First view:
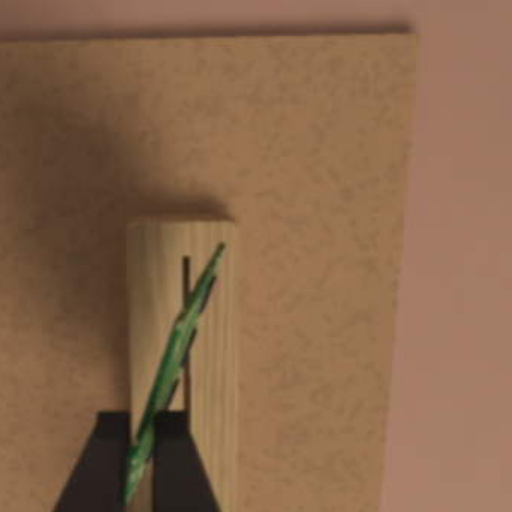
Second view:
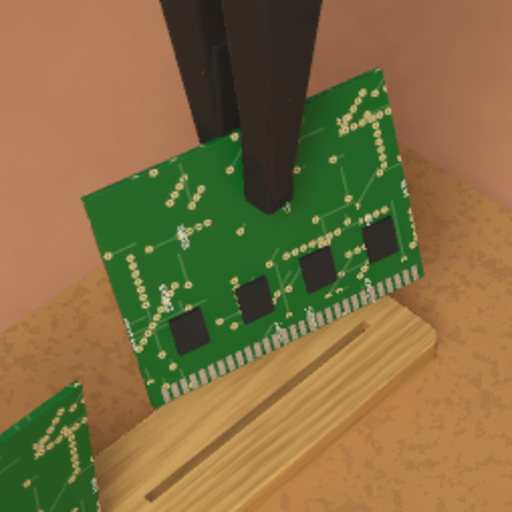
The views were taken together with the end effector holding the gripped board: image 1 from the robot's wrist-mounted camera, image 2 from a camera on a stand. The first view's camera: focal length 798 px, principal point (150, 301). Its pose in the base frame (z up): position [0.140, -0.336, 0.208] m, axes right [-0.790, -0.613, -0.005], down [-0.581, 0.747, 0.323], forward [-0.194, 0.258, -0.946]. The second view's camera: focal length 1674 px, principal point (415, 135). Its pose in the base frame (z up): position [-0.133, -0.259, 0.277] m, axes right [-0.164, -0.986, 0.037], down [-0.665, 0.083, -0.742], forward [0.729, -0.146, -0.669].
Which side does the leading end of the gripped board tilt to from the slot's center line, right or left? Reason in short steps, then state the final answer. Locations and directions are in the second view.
Leading end at (292, 339)
50 mm back along its center line: (237, 134)
If it were straight, that would be at (288, 155)
The difference has a component of 51.1 px left
At about 5.54 px/mm, that's 51.1 / 5.54 = 9.2 mm
Its rear end leans asin(9.2 / 50) = 11° that way, so its leading end points right
Final answer: right

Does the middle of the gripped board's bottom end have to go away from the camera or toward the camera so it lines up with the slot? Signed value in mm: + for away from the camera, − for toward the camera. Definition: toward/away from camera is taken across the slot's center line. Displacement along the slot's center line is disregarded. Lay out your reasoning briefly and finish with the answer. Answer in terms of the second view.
The second view: leading end at (292, 339), slot at (263, 406)
The first view: leading end at (184, 351), slot at (186, 366)
Let g be the gap along the axis, d the offset away from the second view's camera, and s the offset to the right in the second view
s ≈ 6.2 mm
In the second view it looks 13.0 mm out along the axis: 0.63 g + 0.78 d - 0.01 s = 13.0
In the first view it looks -3.8 mm out along the axis: 0.4 g - 0.68 d - 0.61 s = -3.8
Solving: g = 12.0 mm, d = 7.1 mm
Final answer: -7.1

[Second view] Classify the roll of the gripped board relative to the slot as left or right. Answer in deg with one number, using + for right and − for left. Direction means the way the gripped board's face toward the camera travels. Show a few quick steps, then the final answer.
Across its leading end, its midline runs from (157, 405) to (418, 277)
Matched to the slot, that would run from (182, 428) to (391, 258)
So it's rolled about 18° left
Final answer: -18

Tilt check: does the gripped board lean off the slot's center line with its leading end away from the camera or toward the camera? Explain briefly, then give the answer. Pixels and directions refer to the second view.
Leading end at (292, 339)
50 mm back along its center line: (237, 134)
If it were straight, that would be at (288, 155)
The difference has a component of 27.9 px away from the camera
At about 3.72 px/mm, that's 27.9 / 3.72 = 7.5 mm
Its rear end leans asin(7.5 / 50) = 9° that way, so its leading end points toward the camera
Final answer: toward

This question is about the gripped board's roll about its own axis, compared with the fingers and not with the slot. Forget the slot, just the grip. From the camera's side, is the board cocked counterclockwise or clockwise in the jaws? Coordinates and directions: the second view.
clockwise

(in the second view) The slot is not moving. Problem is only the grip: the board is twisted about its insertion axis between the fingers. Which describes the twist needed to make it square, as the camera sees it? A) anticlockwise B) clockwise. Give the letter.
A

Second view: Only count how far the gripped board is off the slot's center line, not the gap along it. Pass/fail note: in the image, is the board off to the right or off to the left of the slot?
Off to the right

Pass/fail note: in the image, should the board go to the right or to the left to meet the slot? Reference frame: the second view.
To the left

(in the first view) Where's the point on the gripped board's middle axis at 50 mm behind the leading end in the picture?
(133, 455)

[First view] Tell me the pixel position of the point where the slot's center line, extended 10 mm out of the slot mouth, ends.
(188, 382)

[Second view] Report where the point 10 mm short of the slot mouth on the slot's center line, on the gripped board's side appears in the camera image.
(261, 374)

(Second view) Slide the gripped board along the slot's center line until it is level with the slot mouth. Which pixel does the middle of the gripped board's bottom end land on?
(292, 378)

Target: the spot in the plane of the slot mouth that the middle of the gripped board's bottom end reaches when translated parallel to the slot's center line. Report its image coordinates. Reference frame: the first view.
(183, 334)

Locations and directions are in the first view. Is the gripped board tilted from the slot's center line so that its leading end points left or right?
right

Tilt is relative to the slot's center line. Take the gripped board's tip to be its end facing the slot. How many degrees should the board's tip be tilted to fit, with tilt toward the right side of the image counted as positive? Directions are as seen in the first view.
-14°
